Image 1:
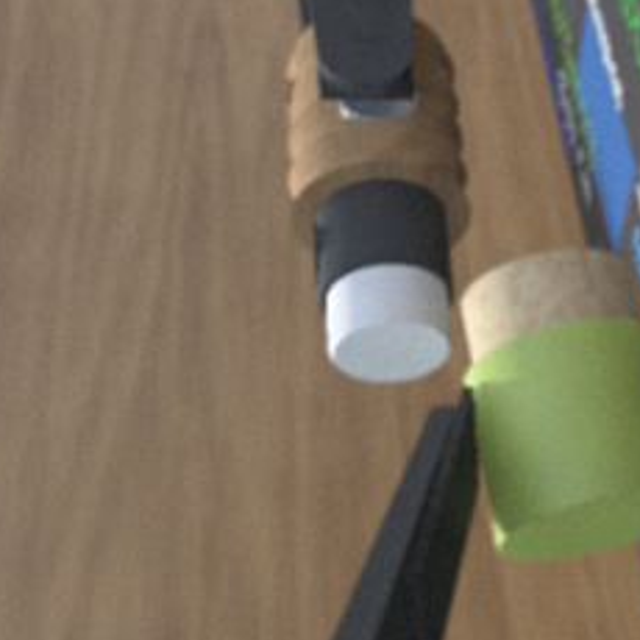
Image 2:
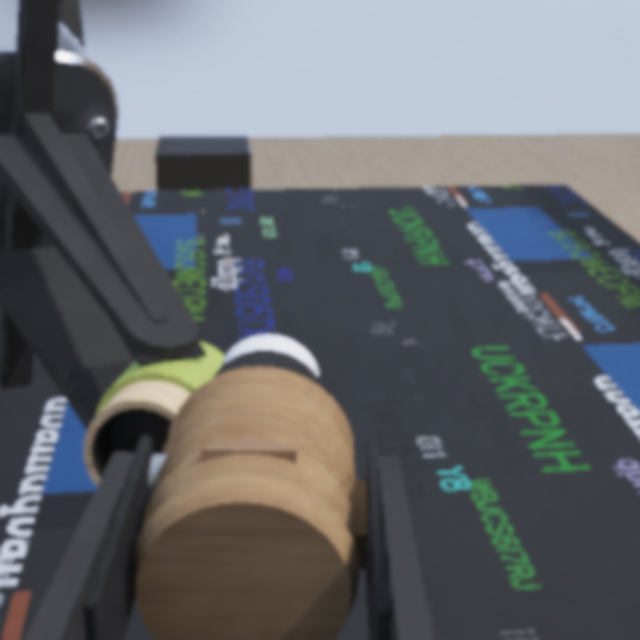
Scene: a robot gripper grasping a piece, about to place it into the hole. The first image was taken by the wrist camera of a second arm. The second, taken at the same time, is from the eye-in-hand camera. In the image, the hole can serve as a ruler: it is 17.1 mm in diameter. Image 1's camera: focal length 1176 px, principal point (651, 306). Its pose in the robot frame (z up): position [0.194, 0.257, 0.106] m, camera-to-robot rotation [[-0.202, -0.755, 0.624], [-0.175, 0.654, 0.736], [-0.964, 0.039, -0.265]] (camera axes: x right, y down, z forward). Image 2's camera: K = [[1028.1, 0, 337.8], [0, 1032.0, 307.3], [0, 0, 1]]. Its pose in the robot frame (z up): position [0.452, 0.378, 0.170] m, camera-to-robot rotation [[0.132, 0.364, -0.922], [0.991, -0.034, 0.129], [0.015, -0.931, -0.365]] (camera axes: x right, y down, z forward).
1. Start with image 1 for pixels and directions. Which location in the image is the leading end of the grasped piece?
(391, 352)
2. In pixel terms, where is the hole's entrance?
(547, 291)
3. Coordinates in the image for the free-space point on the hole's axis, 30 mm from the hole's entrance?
(500, 97)
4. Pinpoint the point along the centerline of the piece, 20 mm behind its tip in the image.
(384, 238)
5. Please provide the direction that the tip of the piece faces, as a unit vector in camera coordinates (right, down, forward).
[0.18, 0.83, -0.53]
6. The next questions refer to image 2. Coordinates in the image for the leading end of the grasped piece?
(269, 379)
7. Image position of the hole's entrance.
(141, 456)
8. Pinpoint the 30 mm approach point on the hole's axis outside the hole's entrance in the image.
(83, 539)
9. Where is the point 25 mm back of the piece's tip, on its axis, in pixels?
(260, 456)
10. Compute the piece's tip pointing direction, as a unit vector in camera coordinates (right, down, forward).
[-0.01, -0.37, 0.93]
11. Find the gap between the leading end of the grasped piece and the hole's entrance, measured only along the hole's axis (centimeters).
0.52 cm
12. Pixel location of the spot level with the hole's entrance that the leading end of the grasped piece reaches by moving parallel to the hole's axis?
(274, 369)
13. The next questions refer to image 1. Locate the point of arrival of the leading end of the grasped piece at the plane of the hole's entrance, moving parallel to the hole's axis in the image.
(397, 386)
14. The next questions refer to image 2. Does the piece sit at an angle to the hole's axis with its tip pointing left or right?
left
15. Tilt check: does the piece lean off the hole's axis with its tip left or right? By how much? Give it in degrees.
left, 7°
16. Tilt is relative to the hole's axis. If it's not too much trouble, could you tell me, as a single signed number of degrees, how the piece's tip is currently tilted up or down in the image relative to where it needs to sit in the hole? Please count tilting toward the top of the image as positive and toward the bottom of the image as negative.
+6°
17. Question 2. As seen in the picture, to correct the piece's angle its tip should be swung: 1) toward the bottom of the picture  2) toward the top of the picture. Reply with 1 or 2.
1
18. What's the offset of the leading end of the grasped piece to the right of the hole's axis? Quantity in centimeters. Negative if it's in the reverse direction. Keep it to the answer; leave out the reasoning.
2.40
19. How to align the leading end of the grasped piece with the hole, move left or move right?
left
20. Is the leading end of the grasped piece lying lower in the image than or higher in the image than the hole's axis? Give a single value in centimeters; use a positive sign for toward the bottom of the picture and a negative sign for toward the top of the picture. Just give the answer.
-1.71
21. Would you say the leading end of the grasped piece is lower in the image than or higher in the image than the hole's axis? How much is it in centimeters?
higher, 1.71 cm
